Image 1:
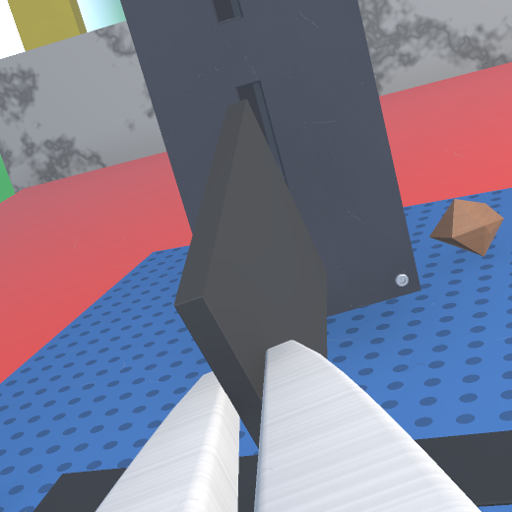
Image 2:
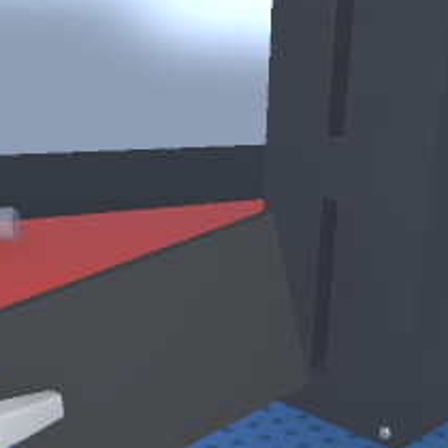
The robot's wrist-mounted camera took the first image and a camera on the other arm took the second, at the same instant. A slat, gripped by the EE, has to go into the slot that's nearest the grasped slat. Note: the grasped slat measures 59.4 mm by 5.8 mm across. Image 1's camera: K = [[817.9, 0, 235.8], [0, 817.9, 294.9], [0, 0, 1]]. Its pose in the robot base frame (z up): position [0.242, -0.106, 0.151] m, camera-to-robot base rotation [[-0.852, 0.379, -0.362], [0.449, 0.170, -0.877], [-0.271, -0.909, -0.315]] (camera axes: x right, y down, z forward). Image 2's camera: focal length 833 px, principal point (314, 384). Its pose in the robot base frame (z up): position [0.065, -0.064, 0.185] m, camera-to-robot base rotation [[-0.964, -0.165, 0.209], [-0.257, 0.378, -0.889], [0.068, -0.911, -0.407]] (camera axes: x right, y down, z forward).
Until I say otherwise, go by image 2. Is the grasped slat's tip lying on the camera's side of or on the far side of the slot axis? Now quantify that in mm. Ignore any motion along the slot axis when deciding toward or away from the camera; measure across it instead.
0.0 mm

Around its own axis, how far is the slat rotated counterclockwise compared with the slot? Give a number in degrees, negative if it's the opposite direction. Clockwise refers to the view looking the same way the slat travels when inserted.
+9

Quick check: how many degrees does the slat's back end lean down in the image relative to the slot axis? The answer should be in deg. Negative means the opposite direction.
+6

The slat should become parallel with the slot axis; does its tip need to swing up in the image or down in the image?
Down

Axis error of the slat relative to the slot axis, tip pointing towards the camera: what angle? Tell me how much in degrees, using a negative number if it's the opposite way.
+17

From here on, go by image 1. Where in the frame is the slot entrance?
(274, 182)

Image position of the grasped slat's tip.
(280, 193)

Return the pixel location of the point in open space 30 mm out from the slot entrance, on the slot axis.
(284, 202)

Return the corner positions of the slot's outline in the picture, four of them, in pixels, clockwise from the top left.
(237, 88), (258, 82), (308, 269), (288, 274)

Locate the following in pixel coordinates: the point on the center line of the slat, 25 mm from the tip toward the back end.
(275, 236)

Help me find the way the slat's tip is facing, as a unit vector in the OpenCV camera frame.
[0.09, -0.56, 0.83]

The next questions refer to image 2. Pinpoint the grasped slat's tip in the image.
(287, 300)

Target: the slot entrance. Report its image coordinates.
(322, 290)

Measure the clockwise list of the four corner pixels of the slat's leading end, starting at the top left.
(263, 210), (273, 212), (310, 383), (300, 379)

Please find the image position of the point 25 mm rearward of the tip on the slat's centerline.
(223, 329)

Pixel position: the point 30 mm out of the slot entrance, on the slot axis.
(262, 308)

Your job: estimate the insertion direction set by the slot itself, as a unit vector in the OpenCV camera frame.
[0.64, -0.27, 0.72]

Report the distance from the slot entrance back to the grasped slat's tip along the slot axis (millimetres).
18.1

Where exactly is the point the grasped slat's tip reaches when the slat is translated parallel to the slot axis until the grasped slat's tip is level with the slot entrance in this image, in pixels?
(322, 289)

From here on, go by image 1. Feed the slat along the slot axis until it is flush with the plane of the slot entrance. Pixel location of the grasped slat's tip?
(274, 182)
